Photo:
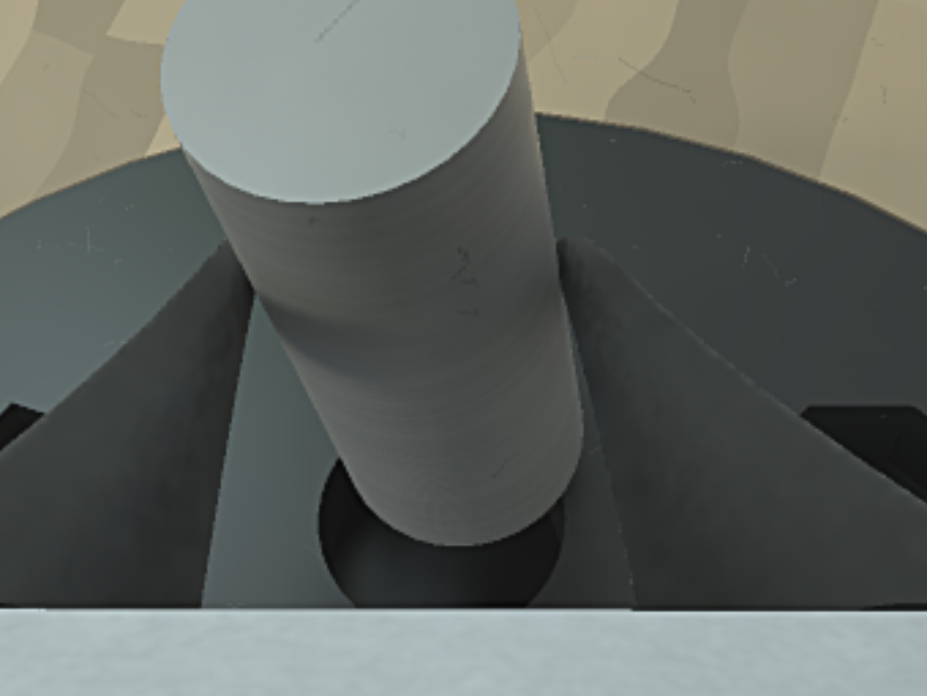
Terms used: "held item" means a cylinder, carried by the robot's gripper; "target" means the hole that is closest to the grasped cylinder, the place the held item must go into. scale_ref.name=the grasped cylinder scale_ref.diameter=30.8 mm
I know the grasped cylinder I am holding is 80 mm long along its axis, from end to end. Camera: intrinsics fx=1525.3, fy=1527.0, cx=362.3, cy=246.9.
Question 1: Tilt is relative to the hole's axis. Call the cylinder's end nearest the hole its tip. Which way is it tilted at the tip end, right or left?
right
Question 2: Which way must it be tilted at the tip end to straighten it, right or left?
left
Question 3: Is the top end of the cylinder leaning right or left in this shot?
Left.
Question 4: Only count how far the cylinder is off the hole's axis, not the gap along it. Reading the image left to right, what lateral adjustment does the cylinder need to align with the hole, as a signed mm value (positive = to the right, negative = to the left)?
-4 mm
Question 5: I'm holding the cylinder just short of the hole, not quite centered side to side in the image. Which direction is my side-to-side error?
Rightward.
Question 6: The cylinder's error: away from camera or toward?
Away from the camera.
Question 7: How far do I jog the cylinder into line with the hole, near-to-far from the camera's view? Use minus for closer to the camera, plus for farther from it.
-9 mm
